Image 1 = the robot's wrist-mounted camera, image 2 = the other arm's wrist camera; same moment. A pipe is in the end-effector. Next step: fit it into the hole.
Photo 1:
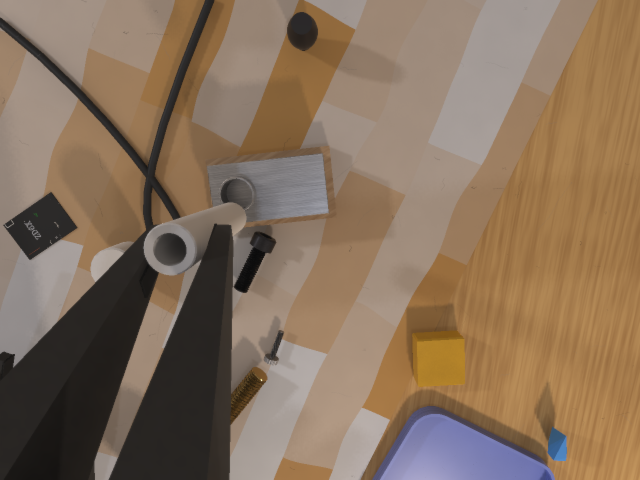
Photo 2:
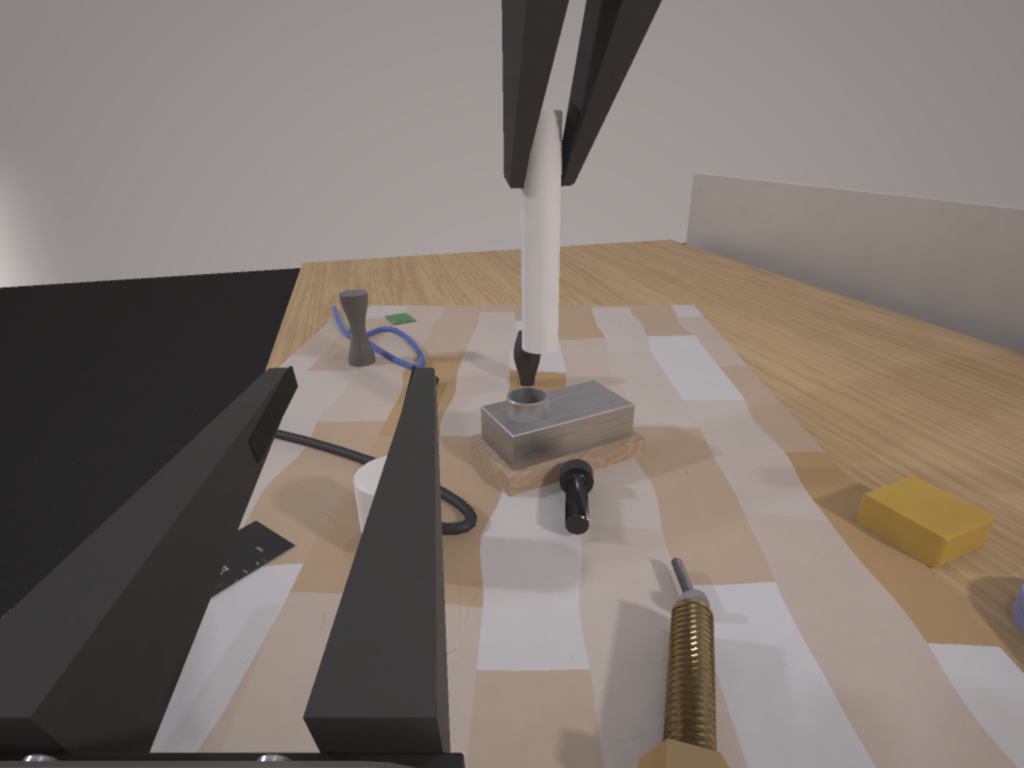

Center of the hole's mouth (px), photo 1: (236, 194)
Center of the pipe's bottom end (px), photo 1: (230, 218)
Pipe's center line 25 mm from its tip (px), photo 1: (222, 222)
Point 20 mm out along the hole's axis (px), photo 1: (230, 196)
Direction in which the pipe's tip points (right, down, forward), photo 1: [0.00, -0.15, 0.99]
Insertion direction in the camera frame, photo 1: [0.00, -0.15, 0.99]
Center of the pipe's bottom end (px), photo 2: (540, 347)
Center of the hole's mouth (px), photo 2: (527, 395)
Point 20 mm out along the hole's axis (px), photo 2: (527, 363)
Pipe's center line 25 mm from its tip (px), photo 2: (540, 302)
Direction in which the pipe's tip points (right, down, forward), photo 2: [0.01, 0.91, 0.41]
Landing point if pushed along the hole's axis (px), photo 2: (539, 403)
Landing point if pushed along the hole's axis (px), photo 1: (240, 213)

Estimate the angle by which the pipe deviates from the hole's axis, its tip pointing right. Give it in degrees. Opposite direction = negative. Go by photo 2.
0

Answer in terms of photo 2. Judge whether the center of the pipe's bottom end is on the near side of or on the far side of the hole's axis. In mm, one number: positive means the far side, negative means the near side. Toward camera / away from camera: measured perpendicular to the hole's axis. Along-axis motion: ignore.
-10.7

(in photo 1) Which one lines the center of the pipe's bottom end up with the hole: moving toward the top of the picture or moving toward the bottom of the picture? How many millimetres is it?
12.6 mm up

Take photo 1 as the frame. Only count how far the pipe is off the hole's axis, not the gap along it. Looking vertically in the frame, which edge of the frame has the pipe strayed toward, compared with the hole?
The bottom edge

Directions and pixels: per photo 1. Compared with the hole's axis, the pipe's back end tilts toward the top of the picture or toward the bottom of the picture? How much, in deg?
0 degrees
